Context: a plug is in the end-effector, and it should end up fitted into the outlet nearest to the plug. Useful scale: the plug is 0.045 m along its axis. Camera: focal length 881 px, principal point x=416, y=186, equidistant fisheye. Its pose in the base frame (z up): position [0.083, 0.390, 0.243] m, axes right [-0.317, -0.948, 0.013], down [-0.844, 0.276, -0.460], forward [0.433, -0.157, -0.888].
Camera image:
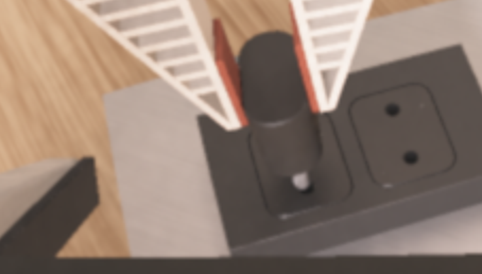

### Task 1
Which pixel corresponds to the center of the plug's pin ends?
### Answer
x=298, y=156

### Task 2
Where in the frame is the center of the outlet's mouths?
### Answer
x=299, y=162

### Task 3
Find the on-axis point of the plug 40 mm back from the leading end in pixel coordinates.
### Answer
x=275, y=85

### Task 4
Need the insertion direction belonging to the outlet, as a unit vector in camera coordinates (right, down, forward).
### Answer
[-0.01, 0.46, 0.89]

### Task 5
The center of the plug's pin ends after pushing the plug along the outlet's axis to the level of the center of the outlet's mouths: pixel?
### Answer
x=300, y=165

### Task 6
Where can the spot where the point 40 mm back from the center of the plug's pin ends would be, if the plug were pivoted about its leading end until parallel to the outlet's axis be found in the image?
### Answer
x=283, y=85

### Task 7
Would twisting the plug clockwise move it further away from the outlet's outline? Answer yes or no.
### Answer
Yes

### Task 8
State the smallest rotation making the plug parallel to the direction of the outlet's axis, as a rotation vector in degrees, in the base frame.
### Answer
[3, -1, 0]

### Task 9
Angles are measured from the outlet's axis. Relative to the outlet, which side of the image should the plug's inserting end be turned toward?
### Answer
Left

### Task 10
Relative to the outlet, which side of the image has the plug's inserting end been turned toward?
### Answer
Right

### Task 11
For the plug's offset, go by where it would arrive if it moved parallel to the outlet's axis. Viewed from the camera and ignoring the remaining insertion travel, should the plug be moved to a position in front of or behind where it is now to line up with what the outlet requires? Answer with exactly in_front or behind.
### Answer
behind

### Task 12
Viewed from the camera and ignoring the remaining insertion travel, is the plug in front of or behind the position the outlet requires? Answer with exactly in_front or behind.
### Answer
in_front

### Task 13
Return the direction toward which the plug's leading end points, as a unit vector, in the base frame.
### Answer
[-0.02, -0.06, -1.00]

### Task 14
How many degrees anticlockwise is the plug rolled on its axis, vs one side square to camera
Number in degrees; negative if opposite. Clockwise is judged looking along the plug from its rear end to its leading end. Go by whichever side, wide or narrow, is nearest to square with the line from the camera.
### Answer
-9
